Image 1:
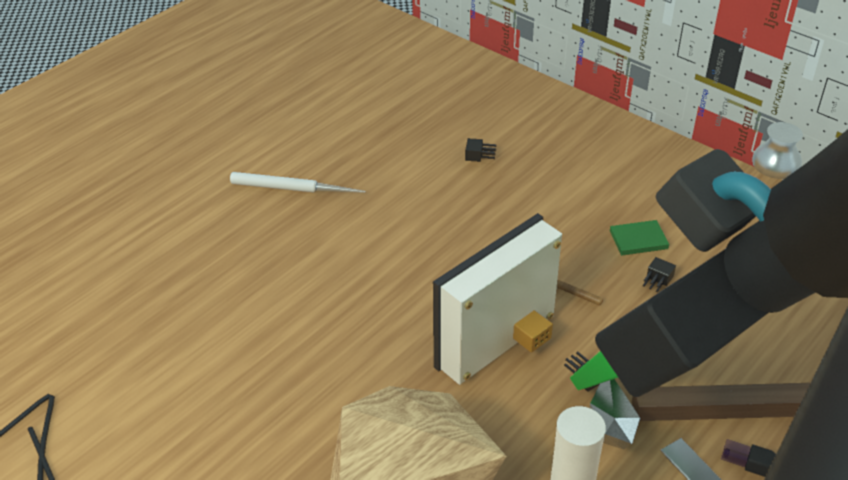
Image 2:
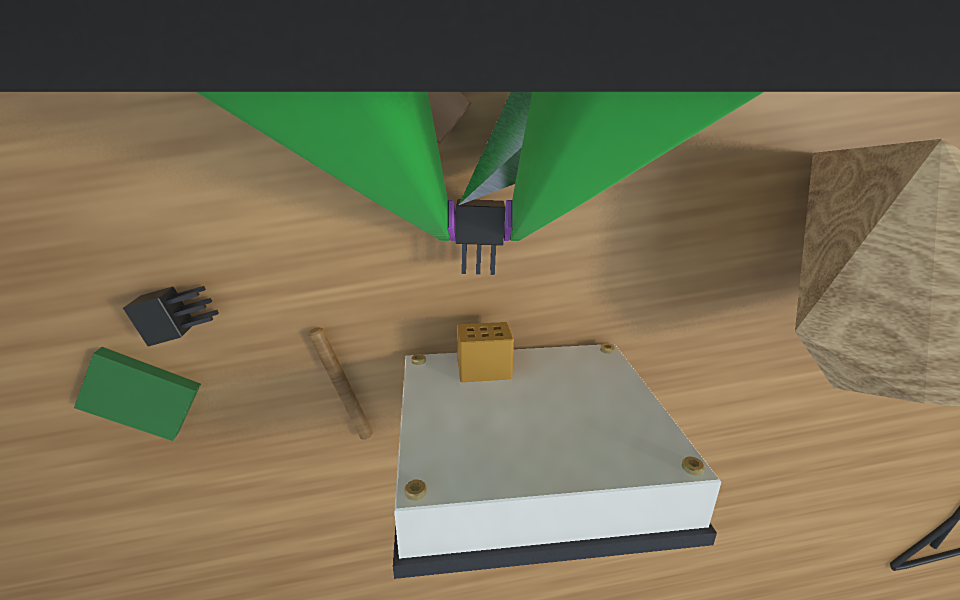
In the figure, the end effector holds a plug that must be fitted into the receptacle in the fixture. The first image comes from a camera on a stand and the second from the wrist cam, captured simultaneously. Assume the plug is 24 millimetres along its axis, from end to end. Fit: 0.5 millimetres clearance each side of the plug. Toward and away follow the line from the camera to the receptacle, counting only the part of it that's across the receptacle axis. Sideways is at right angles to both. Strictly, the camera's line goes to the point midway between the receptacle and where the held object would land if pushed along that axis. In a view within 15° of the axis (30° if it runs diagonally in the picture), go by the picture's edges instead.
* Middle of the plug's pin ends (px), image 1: (570, 358)
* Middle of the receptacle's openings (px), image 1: (542, 338)
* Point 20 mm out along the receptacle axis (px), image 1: (564, 355)
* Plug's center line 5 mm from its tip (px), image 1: (576, 362)
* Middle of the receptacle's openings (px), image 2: (484, 331)
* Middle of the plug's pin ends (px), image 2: (478, 271)
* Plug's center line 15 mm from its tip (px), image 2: (479, 230)
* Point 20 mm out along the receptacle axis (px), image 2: (484, 282)
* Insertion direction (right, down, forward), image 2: [0.00, 0.91, 0.40]
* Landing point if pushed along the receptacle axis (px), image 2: (478, 329)
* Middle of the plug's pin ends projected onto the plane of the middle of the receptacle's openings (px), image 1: (544, 338)
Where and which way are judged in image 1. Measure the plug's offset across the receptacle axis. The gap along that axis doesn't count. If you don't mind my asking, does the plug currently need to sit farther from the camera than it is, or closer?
closer
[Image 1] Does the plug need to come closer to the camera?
Yes.
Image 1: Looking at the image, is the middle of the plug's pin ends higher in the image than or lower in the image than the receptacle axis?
Higher
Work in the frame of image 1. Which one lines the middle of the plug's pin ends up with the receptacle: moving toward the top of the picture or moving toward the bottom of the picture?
Down
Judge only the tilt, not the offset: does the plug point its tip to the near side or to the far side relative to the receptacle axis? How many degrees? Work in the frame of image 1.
1° to the far side
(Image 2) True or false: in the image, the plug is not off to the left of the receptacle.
False
